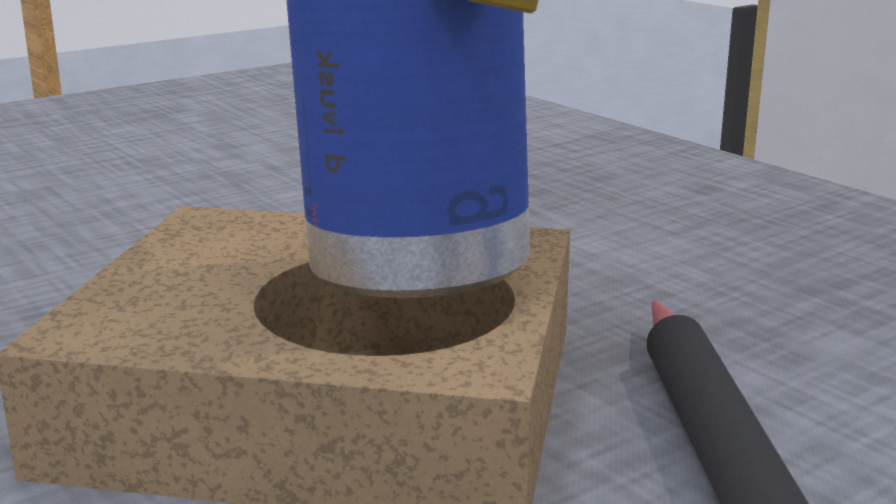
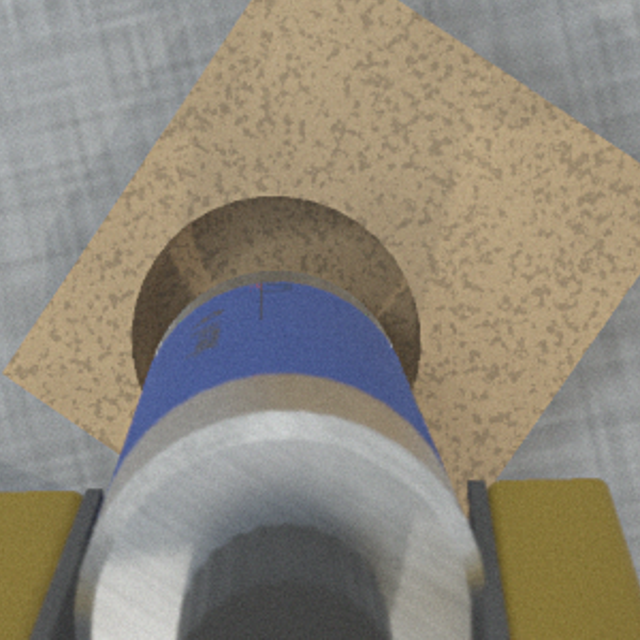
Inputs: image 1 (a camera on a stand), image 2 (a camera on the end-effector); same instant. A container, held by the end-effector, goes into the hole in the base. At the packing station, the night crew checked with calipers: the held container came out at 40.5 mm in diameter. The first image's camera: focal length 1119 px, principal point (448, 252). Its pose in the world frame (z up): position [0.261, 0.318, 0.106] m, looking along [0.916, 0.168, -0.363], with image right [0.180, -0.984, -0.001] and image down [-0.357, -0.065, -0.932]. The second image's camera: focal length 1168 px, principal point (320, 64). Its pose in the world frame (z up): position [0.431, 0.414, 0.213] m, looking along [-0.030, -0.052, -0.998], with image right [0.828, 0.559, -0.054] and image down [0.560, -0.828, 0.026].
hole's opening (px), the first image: (385, 297)
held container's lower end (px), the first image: (420, 266)
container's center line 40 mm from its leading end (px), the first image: (407, 47)
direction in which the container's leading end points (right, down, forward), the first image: [0.05, 0.96, 0.28]
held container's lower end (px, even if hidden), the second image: (275, 393)
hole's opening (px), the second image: (275, 340)
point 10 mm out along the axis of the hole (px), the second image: (269, 357)
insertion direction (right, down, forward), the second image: [0.05, -0.03, 1.00]
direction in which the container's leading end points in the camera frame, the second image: [-0.05, -0.02, 1.00]
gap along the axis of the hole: 4.9 mm
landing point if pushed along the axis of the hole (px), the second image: (277, 384)
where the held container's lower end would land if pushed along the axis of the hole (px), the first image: (420, 290)

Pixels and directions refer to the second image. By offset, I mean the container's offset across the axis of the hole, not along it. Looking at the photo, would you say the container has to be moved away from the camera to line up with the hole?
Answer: No

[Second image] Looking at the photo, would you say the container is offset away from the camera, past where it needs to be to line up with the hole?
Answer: Yes

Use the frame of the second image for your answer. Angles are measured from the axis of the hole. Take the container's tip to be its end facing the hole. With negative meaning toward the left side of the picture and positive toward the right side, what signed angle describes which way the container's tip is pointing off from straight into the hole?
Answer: -6°

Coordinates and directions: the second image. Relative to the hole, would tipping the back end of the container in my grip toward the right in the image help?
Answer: No

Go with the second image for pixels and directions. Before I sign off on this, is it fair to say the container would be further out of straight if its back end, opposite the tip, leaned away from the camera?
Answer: No
